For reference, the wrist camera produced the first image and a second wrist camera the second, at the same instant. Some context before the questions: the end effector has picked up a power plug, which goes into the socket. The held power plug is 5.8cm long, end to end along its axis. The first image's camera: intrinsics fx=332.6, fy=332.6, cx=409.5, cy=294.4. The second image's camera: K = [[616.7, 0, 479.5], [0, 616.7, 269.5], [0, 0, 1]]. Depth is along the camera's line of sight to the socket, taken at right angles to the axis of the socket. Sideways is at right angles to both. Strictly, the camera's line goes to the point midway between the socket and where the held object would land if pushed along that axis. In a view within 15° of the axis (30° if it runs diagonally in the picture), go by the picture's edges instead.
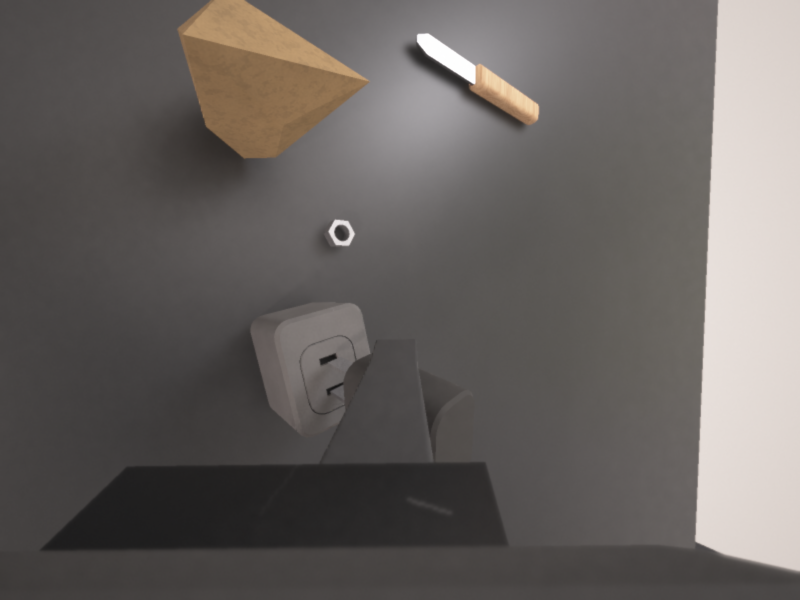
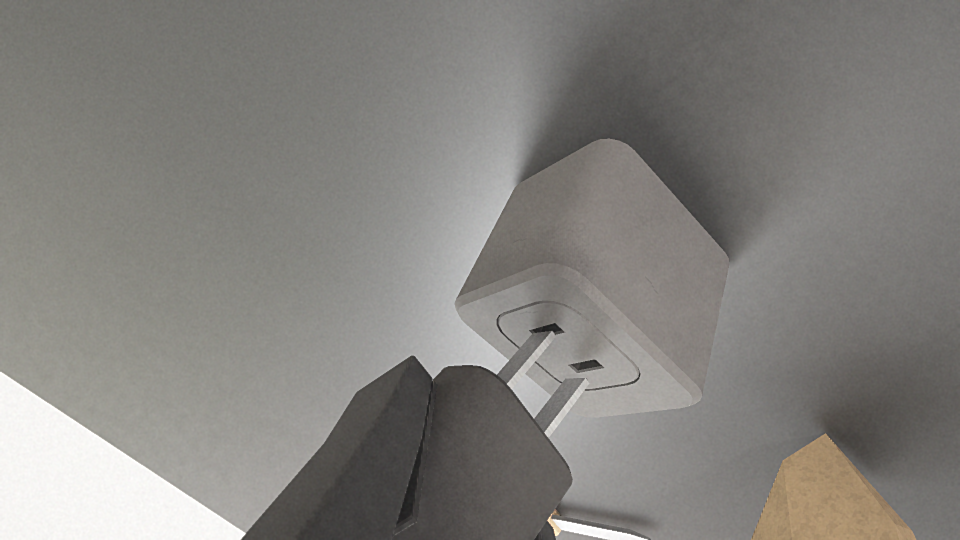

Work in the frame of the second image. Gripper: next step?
Tilt the power plug's rear end 16° to the right and 2° away from the viewer, pivoting on its tip. Then guide it straight in.
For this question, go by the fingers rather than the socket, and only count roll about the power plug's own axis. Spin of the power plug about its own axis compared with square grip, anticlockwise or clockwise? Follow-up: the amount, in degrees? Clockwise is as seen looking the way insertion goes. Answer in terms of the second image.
0°
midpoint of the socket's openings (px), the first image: [332, 374]
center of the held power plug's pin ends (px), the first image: [335, 375]
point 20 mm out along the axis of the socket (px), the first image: [356, 384]
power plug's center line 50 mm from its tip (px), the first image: [433, 432]
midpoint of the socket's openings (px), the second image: [566, 349]
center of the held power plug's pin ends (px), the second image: [561, 356]
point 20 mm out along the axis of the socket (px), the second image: [535, 433]
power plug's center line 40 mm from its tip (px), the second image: [438, 510]
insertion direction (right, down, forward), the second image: [0.38, -0.74, 0.56]
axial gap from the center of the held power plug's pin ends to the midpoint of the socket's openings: 2 mm
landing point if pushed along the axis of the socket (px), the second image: [564, 349]
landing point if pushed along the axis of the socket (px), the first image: [333, 374]
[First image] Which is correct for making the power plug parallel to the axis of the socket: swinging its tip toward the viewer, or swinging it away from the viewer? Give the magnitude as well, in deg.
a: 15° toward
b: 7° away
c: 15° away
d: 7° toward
c
